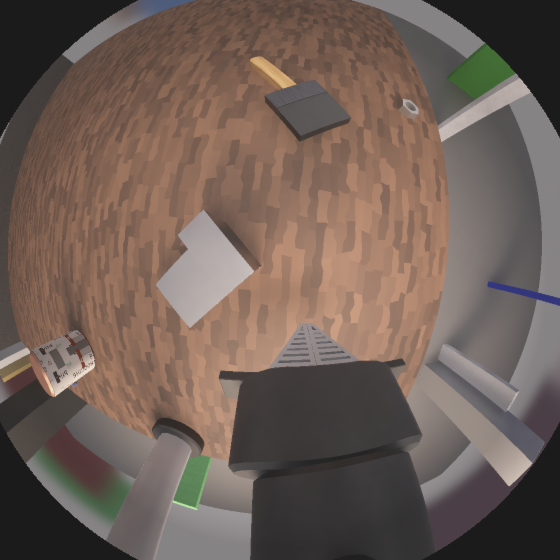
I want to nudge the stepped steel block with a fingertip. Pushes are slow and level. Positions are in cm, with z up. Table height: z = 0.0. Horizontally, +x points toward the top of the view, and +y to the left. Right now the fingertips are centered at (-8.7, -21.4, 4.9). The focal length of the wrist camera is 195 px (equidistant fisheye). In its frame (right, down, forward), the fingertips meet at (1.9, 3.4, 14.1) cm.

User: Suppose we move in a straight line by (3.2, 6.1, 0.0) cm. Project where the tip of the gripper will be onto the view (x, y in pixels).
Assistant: (221, 283)

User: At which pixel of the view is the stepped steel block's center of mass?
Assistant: (210, 267)

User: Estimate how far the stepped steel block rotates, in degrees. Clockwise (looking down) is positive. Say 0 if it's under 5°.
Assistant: 0

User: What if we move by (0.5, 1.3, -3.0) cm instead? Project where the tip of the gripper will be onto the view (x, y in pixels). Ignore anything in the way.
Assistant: (286, 308)

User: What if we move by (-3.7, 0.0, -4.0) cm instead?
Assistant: (299, 345)

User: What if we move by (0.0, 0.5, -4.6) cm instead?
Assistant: (295, 308)

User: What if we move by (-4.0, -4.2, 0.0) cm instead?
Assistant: (352, 366)

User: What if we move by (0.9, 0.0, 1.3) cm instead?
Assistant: (309, 319)

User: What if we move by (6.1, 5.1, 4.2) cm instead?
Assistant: (216, 239)
